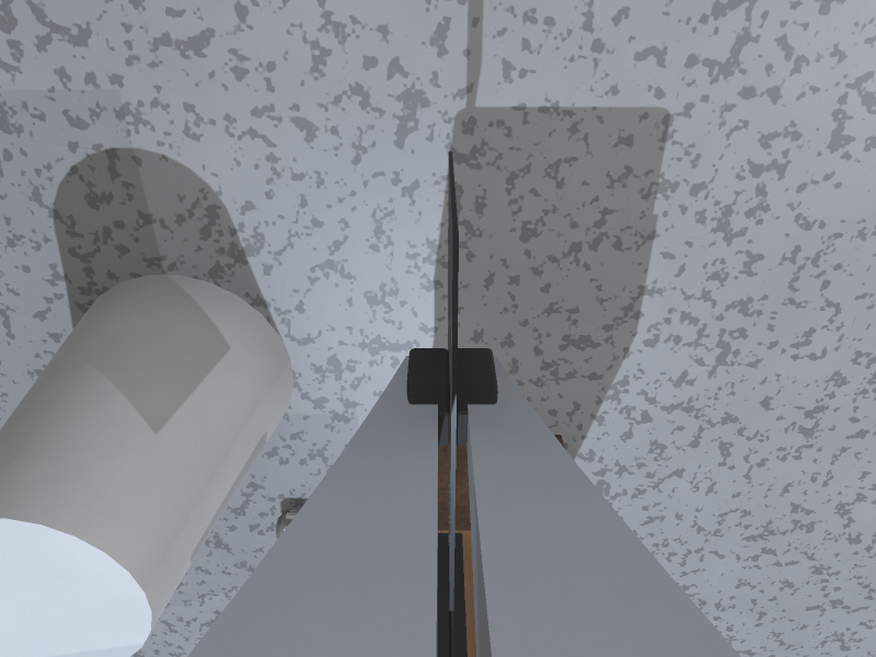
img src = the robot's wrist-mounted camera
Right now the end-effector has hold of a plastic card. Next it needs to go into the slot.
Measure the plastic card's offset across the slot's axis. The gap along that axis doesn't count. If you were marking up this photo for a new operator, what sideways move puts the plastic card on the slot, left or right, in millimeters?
Right, 1 mm
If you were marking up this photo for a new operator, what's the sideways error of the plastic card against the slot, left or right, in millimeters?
Left, 1 mm
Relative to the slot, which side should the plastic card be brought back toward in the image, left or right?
Right
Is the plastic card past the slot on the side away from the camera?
Yes
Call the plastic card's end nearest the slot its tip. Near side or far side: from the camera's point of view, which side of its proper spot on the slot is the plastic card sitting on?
Far side
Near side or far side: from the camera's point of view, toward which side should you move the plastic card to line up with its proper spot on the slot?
Near side
